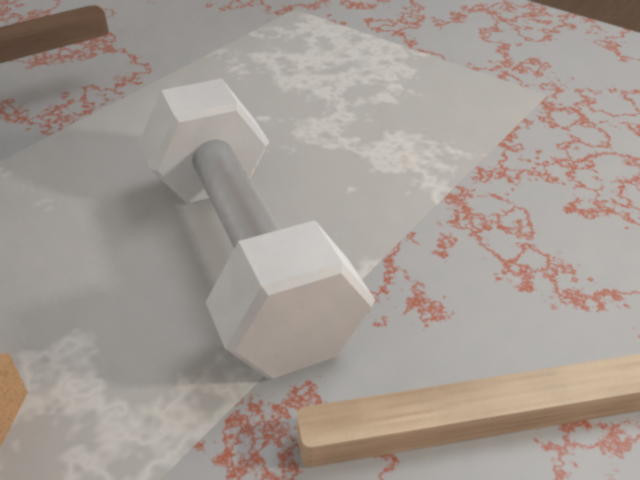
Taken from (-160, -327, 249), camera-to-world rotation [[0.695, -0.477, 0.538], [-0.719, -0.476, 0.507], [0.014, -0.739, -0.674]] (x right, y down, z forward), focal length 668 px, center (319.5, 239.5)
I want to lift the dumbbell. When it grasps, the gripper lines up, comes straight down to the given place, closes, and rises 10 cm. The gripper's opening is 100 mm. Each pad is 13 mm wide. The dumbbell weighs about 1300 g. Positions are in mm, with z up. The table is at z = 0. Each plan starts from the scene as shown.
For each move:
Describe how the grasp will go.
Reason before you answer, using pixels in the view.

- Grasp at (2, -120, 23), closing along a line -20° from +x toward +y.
Open fingertips: (148, 251) and (330, 196)
Their height above the table: 23 mm
Way in: clear.
The fingers overlap it by 19 mm from their tips.
Width at the pads: 24 mm
Once gripped, the pads press on it head-on.
Weight: about 1300 g
Center of mass: (241, 211), 1 mm horizontally from the middle of where it's gripped
The pads can hold that.
Answer: It's held firmly, and lifts cleanly.

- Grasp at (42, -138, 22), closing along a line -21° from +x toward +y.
Open fingertips: (234, 229) and (403, 181)
Their height above the table: 22 mm
Way in: a finger hits the dumbbell at (234, 210).
Answer: A finger hits the dumbbell on the way in.

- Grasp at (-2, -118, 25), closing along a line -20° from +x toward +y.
Open fingertips: (139, 249) and (323, 195)
Their height above the table: 25 mm
Way in: clear.
The fingers overlap it by 17 mm from their tips.
Width at the pads: 24 mm
Once gripped, the pads press on it head-on.
Weight: about 1300 g
Center of mass: (241, 211), 0 mm horizontally from the middle of where it's gripped
The pads can hold that.
Answer: It's held firmly, and lifts cleanly.

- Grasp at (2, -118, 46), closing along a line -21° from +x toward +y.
Open fingertips: (137, 212) and (329, 162)
Their height above the table: 46 mm
Way in: clear.
Between the pads: nothing. They close 3 mm short of it.
Answer: The fingers miss it, and close on air.

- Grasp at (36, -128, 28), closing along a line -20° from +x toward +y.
Open fingertips: (211, 219) and (382, 170)
Their height above the table: 28 mm
Way in: clear.
The fingers overlap it by 15 mm from their tips.
Width at the pads: 23 mm
Once gripped, the pads press on it head-on.
Weight: about 1300 g
Center of mass: (241, 211), 3 mm horizontally from the middle of where it's gripped
The pads can hold that.
Answer: It's held firmly, and lifts cleanly.
